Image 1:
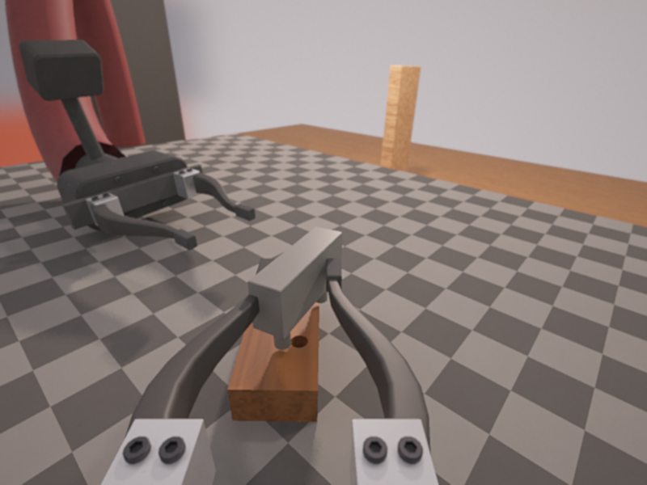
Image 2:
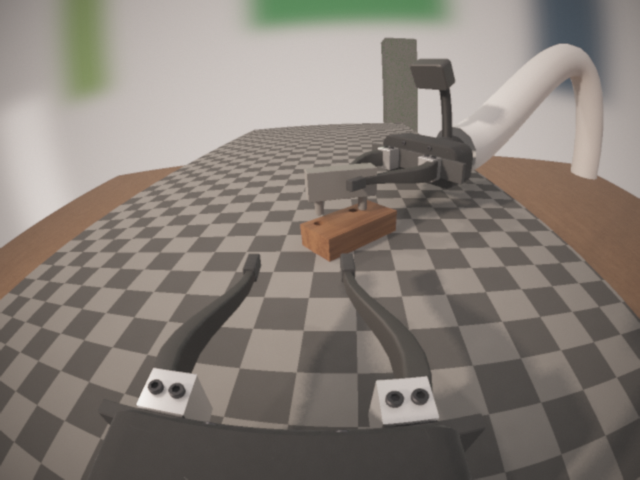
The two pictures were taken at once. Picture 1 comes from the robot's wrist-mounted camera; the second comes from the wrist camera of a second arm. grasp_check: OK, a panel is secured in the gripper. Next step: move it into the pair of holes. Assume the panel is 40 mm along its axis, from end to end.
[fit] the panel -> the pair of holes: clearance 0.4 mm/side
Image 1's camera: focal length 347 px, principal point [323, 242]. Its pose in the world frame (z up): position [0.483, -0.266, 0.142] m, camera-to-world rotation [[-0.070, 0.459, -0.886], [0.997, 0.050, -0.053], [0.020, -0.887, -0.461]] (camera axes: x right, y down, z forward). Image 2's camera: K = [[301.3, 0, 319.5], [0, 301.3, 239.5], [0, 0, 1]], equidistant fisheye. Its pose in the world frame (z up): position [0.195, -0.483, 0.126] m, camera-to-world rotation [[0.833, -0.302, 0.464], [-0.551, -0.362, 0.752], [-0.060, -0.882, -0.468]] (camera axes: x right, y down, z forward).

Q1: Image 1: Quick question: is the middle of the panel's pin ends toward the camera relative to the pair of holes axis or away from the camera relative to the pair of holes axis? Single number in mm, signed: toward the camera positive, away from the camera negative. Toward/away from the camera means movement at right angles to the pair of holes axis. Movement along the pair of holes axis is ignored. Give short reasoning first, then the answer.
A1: Image 1: lower end at [303, 320], pair of holes at [301, 315]
Image 2: lower end at [341, 211], pair of holes at [336, 216]
Let g be the gap along the axis, d the offset away from image 1's camera, and s the offset to the right in image 1
s ≈ 0.9 mm
In image 1 it looks -2.5 mm out along the axis: 0.77 g + 0.63 d = -2.5
In image 2 it looks 4.5 mm out along the axis: 0.92 g - 0.27 d + 0.29 s = 4.5
Solving: g = 2.5 mm, d = -7.1 mm
Final answer: 7.1

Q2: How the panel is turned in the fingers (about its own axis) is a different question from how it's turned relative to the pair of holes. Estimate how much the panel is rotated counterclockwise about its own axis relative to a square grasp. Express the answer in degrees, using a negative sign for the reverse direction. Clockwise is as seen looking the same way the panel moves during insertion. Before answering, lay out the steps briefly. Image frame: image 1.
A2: Across its lower end, its midline runs from [296, 318] to [309, 322]
Square in the fingers, that would run from [295, 320] to [310, 320]
So it's rolled about 27° clockwise
Final answer: -27

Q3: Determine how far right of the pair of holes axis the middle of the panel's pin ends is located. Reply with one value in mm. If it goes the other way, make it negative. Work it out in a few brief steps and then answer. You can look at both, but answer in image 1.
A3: Lower end at [303, 320], pair of holes at [301, 315]
Gap along the axis ≈ 2.6 mm
Pushed straight in, it lands at [303, 324]
Its miss has a component of 1.8 px right
Scale that way ≈ 1.88 px/mm
Offset = 1.8 / 1.88 = 1.0 mm
Final answer: 1.0

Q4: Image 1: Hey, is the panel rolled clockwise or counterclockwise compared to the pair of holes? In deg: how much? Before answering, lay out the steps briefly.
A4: Across its lower end, its midline runs from [296, 318] to [309, 322]
Matched to the pair of holes, that would run from [295, 320] to [310, 320]
So it's rolled about 27° clockwise
Final answer: clockwise, 27°

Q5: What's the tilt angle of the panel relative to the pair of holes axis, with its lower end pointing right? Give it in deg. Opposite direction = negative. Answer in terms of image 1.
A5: 1

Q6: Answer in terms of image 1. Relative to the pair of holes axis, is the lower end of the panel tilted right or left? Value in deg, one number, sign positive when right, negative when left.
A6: 1

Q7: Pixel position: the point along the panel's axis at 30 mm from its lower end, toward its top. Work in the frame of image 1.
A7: [301, 271]

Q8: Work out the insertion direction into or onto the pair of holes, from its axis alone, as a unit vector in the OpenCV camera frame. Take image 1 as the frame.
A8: [-0.02, 0.89, 0.46]

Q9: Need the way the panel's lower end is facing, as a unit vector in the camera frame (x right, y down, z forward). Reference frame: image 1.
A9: [0.00, 0.89, 0.46]

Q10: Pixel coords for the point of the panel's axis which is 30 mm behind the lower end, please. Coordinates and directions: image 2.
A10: [340, 178]

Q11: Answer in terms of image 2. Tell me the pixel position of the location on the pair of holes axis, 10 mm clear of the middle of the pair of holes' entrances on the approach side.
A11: [336, 205]

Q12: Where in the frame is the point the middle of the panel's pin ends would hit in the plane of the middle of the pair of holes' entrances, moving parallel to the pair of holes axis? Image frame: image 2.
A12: [341, 213]
